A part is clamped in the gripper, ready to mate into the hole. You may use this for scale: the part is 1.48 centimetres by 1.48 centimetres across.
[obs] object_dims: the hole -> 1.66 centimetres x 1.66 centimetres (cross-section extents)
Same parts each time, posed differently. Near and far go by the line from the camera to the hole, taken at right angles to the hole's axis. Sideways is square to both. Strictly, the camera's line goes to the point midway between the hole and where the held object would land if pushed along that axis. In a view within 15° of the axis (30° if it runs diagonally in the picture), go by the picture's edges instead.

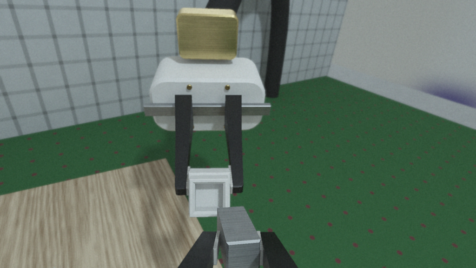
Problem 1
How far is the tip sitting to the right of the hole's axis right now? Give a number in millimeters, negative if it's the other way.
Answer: 11.5
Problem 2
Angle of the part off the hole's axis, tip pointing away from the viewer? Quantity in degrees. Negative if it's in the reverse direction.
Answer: -3
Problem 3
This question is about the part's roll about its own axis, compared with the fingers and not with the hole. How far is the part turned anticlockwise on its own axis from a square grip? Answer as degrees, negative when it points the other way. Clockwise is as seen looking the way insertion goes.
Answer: -1
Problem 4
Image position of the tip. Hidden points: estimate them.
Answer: (230, 219)
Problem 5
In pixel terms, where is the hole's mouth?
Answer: (209, 198)

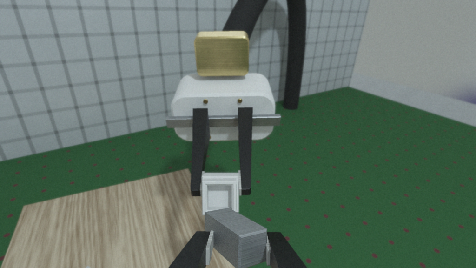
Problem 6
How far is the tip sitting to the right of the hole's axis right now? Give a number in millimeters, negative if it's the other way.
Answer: 2.0
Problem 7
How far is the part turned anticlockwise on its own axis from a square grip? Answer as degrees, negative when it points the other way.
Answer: 0
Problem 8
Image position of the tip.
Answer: (216, 222)
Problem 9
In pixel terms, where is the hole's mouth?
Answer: (219, 198)

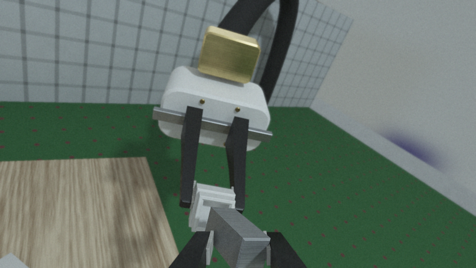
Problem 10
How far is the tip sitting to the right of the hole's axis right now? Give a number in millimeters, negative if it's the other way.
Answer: 2.4
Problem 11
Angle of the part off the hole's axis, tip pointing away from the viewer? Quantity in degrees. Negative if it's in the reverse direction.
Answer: -8
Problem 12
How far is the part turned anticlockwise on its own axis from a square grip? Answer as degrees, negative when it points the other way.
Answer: -15
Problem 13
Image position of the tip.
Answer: (219, 220)
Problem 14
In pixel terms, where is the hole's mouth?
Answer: (213, 216)

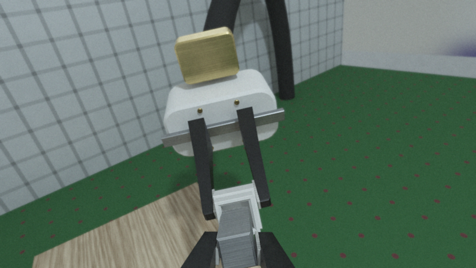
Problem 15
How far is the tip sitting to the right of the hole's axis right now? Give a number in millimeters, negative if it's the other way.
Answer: 0.1
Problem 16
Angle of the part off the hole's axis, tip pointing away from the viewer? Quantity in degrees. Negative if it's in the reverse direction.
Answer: 0
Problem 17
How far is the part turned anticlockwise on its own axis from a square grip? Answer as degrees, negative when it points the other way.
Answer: 12
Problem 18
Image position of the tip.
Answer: (237, 221)
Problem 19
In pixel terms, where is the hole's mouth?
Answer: (237, 218)

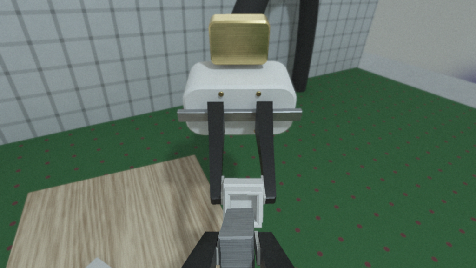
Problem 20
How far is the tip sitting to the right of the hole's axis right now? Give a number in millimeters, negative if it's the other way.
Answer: -1.7
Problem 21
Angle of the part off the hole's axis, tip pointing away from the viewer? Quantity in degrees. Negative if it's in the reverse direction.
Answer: 4
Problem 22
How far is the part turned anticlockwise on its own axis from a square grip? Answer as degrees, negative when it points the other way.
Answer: 3
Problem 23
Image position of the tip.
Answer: (240, 220)
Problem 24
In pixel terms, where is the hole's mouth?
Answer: (243, 209)

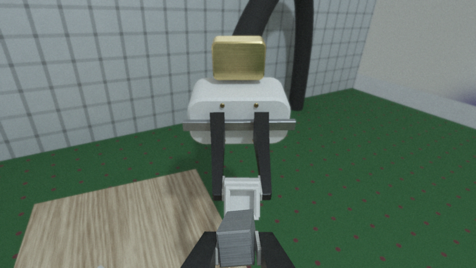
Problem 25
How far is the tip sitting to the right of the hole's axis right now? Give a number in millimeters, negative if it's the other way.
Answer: -0.7
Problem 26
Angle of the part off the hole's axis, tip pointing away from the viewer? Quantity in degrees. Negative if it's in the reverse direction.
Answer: 4
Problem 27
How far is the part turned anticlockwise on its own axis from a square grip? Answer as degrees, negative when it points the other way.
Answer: 7
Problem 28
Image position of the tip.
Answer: (241, 223)
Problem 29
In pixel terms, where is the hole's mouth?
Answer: (242, 203)

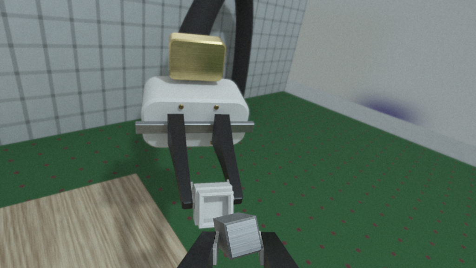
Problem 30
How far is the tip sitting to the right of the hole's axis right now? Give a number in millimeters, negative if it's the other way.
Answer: 0.4
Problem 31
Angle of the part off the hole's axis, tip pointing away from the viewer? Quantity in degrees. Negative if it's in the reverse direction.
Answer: 15
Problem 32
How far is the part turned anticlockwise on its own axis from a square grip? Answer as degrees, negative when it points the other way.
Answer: 12
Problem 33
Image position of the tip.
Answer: (227, 228)
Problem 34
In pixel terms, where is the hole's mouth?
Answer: (216, 210)

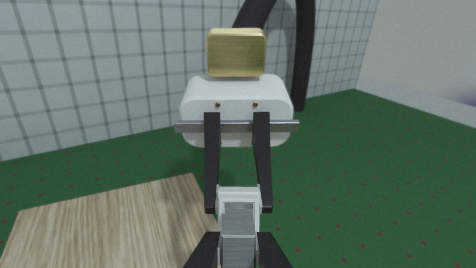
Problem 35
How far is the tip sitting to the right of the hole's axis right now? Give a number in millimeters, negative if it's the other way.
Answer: 0.0
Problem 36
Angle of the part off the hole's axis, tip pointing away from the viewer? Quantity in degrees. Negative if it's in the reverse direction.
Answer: 0
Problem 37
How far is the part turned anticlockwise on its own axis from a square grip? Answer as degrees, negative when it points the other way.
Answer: 0
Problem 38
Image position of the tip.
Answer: (238, 221)
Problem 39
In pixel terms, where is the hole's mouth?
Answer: (238, 218)
